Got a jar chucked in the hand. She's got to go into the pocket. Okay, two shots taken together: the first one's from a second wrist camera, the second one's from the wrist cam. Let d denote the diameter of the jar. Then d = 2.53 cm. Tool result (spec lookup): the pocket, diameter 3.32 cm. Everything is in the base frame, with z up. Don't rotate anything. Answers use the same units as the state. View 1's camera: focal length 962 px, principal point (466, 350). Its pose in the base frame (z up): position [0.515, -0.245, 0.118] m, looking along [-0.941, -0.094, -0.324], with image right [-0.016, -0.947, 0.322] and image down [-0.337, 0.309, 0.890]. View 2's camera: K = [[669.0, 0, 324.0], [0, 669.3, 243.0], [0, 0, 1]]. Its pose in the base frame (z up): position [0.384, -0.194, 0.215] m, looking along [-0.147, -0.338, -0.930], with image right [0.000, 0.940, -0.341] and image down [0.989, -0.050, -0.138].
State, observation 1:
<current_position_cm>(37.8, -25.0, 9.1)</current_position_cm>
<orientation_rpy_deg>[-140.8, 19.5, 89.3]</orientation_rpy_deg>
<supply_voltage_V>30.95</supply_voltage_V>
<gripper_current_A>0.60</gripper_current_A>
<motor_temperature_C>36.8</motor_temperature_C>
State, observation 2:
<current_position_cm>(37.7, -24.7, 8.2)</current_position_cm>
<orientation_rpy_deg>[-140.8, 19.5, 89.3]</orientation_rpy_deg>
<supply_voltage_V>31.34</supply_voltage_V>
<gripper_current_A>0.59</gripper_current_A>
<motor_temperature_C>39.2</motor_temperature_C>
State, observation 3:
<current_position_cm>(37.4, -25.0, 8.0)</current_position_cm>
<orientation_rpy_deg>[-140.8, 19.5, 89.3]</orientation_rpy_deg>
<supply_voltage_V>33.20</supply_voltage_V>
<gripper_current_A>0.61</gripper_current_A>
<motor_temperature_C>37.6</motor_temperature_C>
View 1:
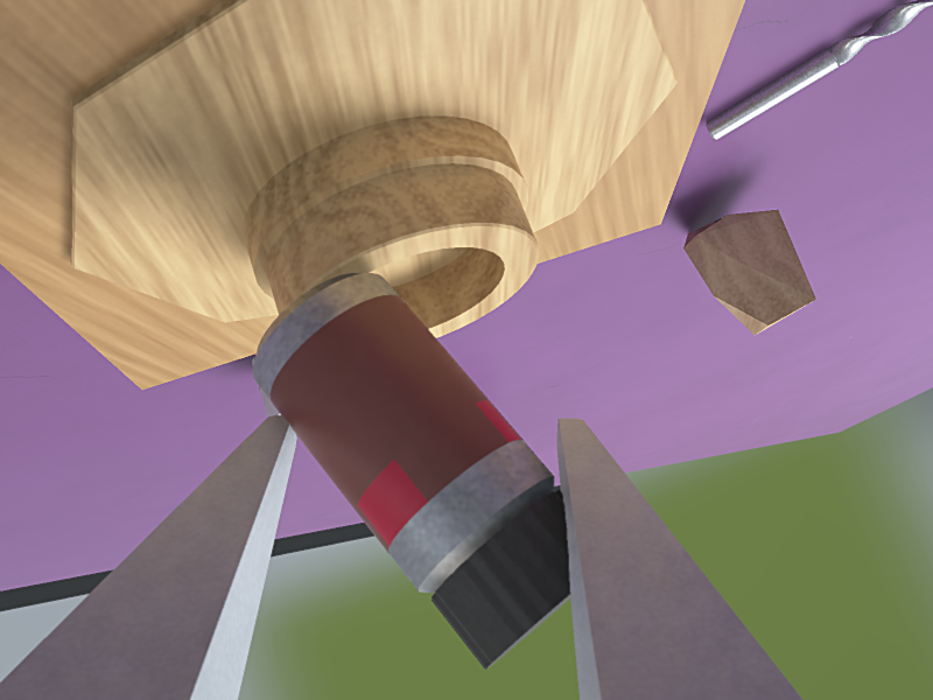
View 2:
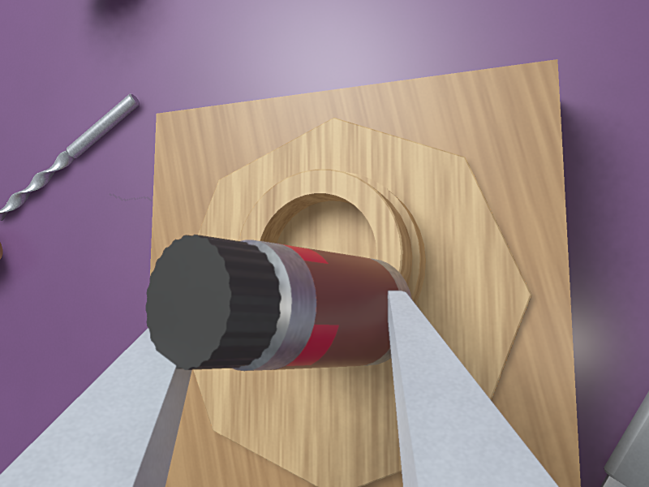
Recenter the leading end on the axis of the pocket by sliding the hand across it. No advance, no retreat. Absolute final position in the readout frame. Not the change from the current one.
(35.9, -26.7, 8.0)
